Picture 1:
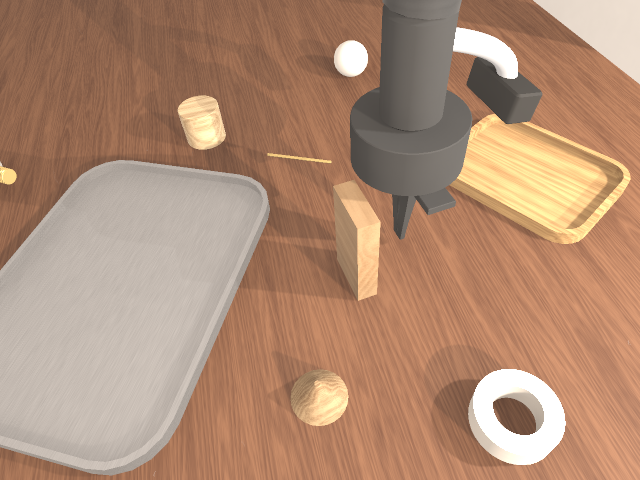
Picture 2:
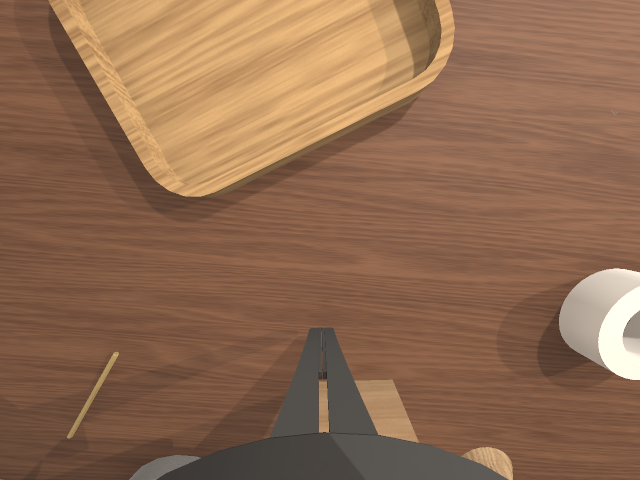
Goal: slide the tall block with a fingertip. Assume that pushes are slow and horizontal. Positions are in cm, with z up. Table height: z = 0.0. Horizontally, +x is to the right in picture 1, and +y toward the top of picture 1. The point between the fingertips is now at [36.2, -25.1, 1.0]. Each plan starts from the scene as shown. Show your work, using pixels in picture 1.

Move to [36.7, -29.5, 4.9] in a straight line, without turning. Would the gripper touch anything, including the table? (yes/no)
Path of the gripper's tip: [398, 234] to [414, 244]
Height above the table: 1.0 cm to 4.9 cm
Nothing is in the way.
Answer: no

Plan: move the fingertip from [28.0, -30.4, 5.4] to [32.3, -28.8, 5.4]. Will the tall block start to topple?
Center of mass: [356, 243]
Path: [300, 253] to [356, 234]
The push is 5.4 cm up, and the edge of the base is 0.9 cm past the center of mass.
Tipping takes table friction over about 0.2, and most tables have more.
Answer: Yes

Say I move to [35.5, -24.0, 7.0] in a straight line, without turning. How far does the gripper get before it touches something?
Path of the gripper's tip: [398, 234] to [392, 176]
Height above the table: 1.0 cm to 7.0 cm
Nothing is in the way.
Answer: All the way
